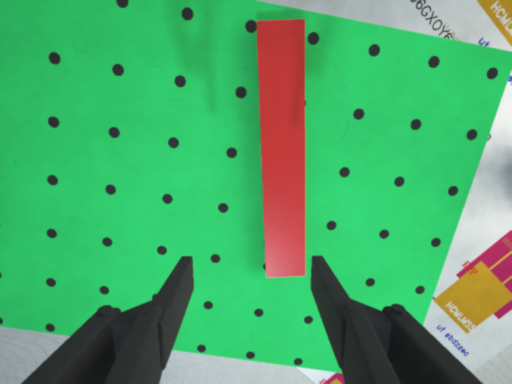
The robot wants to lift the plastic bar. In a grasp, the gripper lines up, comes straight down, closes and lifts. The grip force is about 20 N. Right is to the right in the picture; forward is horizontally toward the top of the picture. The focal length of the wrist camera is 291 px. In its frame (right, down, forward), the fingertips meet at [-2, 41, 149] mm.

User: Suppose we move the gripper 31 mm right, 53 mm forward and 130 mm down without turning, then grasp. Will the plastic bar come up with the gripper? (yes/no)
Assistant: yes
